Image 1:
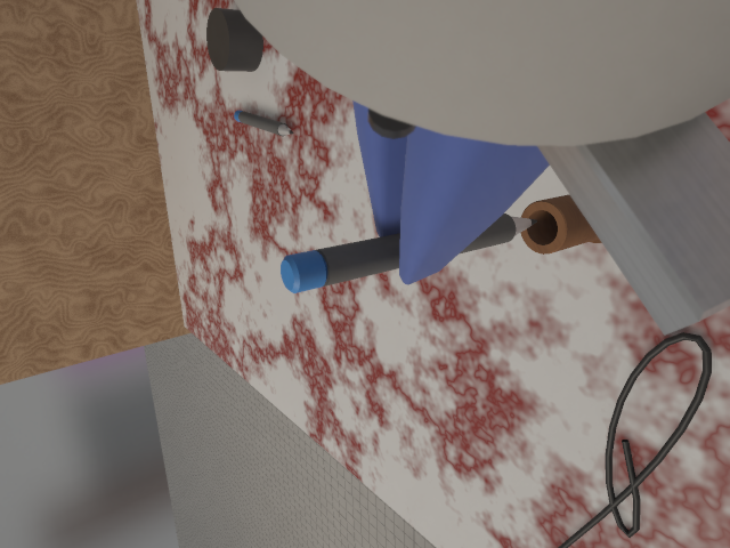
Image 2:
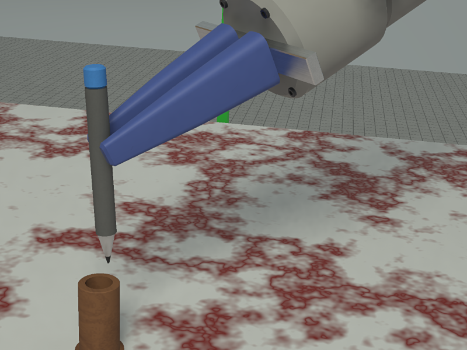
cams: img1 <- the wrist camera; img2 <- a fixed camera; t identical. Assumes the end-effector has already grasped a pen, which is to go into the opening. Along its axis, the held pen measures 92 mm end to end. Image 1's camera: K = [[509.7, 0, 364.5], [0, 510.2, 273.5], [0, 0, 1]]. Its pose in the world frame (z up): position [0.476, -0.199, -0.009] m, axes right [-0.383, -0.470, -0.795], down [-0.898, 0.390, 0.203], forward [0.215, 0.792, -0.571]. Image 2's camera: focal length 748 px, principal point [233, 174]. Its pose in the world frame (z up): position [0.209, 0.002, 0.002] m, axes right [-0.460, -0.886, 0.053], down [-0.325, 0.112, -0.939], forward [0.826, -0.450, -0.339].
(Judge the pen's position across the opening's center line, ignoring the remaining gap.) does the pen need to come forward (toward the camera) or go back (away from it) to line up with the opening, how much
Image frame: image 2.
forward, 2.9 mm
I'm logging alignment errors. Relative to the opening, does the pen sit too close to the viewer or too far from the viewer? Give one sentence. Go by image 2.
It sits too far from the viewer.
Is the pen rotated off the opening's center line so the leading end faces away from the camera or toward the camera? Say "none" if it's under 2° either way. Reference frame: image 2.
none
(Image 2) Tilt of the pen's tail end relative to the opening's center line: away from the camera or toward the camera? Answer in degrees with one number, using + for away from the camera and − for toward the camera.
+1
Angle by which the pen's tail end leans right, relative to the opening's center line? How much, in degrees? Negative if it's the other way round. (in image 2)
-3
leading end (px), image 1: [535, 221]
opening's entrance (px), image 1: [541, 227]
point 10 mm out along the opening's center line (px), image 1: [524, 232]
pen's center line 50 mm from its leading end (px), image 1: [420, 246]
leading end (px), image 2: [108, 262]
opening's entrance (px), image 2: [99, 282]
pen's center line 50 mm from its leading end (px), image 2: [101, 160]
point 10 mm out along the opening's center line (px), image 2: [98, 262]
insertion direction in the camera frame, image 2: [-0.05, 0.94, 0.34]
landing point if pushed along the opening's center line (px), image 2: [108, 279]
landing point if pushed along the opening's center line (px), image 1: [550, 217]
